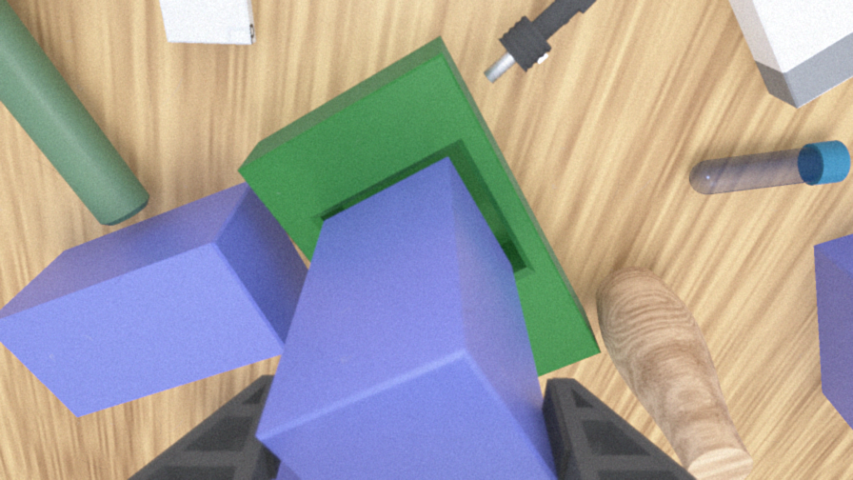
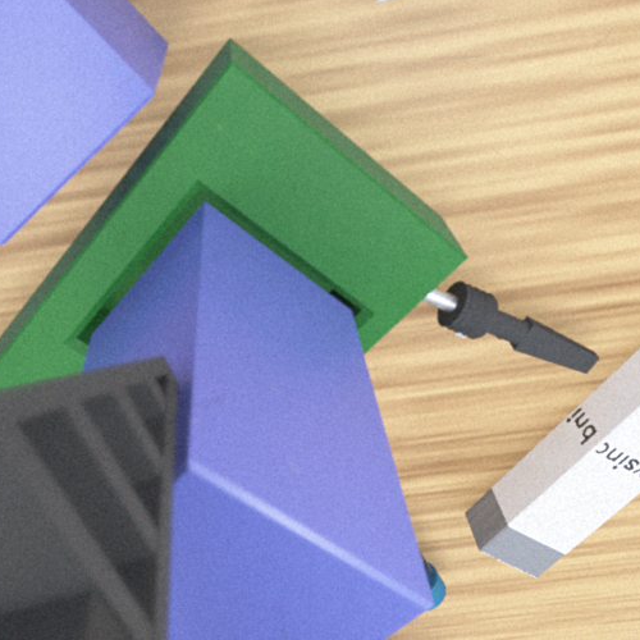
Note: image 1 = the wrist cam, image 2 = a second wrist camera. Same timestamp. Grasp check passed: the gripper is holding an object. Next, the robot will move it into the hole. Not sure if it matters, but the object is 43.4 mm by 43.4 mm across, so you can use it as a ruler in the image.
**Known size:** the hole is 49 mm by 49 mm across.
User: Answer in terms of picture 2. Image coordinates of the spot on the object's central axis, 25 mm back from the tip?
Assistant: [220, 383]
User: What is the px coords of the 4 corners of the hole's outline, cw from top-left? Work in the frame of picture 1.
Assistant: [318, 220], [458, 147], [528, 270], [399, 327]
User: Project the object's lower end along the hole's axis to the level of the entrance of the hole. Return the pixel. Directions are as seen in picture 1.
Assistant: [420, 241]
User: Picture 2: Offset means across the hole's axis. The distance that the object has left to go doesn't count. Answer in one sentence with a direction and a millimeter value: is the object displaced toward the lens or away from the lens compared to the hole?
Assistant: It is displaced 2 mm toward the lens.
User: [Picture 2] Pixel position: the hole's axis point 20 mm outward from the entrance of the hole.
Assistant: [217, 377]
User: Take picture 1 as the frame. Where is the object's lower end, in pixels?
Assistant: [420, 242]
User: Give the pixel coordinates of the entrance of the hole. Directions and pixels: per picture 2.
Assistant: [217, 328]
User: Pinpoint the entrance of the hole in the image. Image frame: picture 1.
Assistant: [426, 246]
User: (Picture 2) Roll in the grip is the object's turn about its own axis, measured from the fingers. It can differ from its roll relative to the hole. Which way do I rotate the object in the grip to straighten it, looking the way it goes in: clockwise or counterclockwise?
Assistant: clockwise
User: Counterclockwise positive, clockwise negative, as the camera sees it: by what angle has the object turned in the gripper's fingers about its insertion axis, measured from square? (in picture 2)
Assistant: 30.4°
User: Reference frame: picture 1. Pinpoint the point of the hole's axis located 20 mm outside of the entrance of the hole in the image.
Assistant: [425, 281]
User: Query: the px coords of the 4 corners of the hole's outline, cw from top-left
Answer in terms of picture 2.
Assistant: [199, 191], [363, 314], [232, 440], [74, 342]
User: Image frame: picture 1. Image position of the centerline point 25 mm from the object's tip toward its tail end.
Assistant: [419, 289]
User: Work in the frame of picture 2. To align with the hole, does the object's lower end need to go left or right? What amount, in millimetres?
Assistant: 1 mm left
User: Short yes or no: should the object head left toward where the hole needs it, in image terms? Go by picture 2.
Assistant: Yes
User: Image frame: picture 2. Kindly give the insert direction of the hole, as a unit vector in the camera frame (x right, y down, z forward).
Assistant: [-0.01, -0.51, 0.86]
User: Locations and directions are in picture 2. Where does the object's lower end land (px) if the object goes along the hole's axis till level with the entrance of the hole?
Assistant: [220, 320]
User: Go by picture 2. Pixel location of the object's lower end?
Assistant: [220, 320]
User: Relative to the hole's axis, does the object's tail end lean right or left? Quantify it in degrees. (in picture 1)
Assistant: 0.4 degrees right
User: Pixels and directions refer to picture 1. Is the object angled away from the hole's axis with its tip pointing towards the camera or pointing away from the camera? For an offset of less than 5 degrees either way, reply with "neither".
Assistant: neither
